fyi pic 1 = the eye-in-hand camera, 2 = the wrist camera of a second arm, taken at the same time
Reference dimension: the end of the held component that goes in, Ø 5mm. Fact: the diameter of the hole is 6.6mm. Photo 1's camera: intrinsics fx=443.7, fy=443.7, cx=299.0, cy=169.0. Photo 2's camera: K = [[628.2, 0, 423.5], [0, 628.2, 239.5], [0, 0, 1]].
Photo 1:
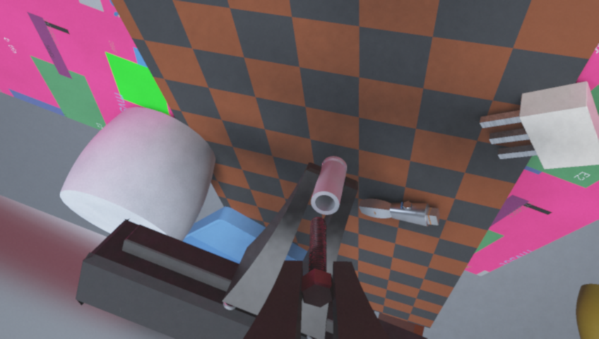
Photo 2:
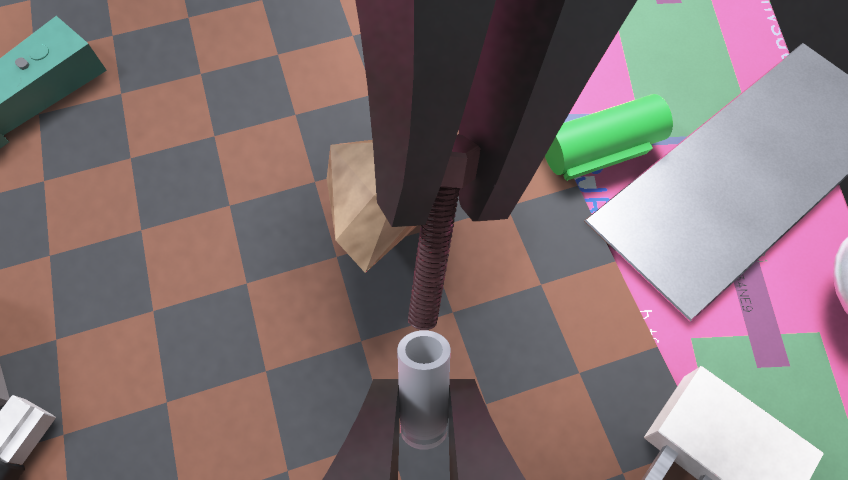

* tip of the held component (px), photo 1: [318, 222]
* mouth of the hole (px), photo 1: [325, 203]
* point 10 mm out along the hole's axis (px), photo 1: [320, 222]
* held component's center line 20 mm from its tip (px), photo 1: [317, 265]
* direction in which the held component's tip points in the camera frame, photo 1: [0.04, -0.47, 0.88]
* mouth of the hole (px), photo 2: [423, 349]
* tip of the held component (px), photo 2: [422, 321]
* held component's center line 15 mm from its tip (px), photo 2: [434, 243]
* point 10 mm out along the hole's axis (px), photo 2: [423, 307]
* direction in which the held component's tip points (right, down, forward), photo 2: [-0.12, 0.86, 0.50]
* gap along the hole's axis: 8 mm
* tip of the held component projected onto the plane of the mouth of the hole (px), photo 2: [422, 356]
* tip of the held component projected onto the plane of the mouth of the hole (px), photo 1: [322, 206]
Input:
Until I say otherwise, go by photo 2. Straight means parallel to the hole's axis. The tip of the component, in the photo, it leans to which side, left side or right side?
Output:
left
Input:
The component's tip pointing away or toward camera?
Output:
toward
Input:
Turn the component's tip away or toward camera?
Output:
away
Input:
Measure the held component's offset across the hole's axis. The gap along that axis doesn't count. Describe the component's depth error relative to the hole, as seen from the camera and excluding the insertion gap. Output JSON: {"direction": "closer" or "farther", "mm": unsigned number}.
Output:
{"direction": "closer", "mm": 2}
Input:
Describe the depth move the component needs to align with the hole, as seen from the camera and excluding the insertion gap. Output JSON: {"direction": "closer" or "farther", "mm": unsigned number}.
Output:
{"direction": "farther", "mm": 2}
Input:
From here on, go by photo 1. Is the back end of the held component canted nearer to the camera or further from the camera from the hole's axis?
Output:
nearer
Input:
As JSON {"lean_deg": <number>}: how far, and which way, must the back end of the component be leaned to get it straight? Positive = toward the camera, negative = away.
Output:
{"lean_deg": -6}
